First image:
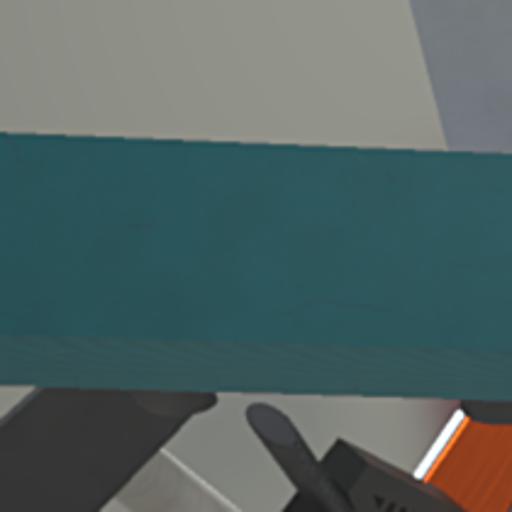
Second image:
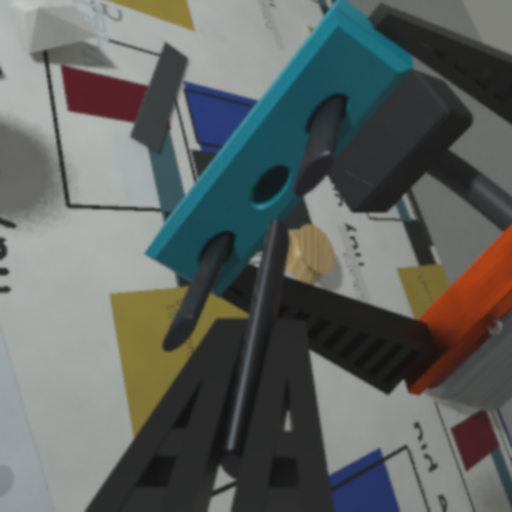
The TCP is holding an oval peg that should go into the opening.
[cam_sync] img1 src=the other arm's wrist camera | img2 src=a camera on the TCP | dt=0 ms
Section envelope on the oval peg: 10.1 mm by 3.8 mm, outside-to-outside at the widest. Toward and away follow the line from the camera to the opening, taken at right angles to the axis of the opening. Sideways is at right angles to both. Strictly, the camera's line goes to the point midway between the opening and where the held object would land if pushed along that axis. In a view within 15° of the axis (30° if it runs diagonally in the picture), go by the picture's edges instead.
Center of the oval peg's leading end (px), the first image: (270, 423)
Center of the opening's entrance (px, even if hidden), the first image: (326, 324)
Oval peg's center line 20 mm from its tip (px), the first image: (323, 498)
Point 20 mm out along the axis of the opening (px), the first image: (336, 387)
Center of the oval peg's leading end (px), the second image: (278, 236)
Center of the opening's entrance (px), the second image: (270, 186)
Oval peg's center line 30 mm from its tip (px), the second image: (242, 426)
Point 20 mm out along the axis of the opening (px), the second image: (250, 237)
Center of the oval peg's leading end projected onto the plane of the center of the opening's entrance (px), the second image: (300, 162)
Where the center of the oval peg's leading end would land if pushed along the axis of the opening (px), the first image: (241, 339)
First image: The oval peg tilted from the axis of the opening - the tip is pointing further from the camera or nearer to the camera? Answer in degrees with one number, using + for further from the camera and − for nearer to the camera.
18
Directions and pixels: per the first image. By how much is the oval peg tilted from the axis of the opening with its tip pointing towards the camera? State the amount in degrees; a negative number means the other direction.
-18
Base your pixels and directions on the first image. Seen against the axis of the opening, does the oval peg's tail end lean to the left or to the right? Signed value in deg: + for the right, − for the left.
11
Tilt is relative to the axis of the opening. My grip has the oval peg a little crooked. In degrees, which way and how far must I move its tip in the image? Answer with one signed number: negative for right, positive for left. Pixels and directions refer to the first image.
-11°
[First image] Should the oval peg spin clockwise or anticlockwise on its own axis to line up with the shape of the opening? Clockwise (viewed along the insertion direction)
Clockwise
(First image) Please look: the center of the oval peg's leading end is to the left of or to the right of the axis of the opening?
Left
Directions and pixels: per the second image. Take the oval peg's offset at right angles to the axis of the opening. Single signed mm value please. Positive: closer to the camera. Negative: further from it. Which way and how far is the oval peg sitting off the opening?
8
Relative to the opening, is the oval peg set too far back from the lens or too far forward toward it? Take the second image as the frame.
Too far forward toward the lens, 8 mm.
